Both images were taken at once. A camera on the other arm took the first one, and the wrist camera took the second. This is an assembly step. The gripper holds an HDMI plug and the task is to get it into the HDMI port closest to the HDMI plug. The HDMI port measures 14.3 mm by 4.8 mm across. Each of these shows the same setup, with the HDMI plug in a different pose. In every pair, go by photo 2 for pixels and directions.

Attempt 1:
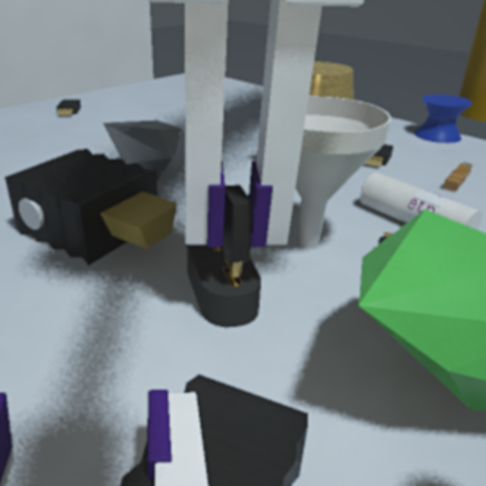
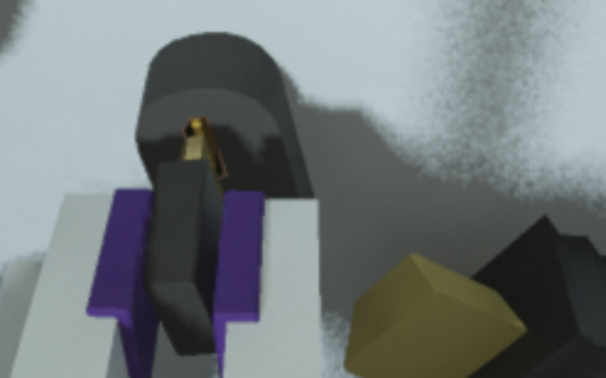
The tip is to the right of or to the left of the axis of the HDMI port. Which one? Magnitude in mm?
0.0 mm
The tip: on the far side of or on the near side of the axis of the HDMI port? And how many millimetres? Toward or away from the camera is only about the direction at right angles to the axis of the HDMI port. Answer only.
0.1 mm to the near side
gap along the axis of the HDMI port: 4.7 mm

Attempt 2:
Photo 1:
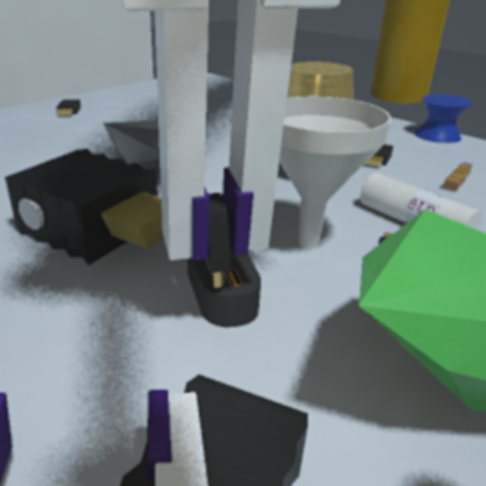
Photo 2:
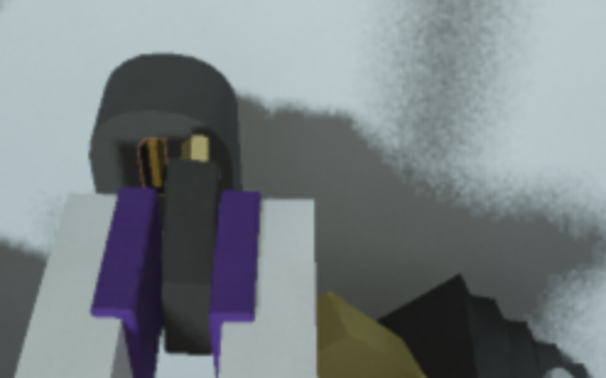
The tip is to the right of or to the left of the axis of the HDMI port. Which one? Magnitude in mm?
7.1 mm right
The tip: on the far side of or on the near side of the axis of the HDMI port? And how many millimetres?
6.4 mm to the near side
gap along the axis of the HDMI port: 4.2 mm
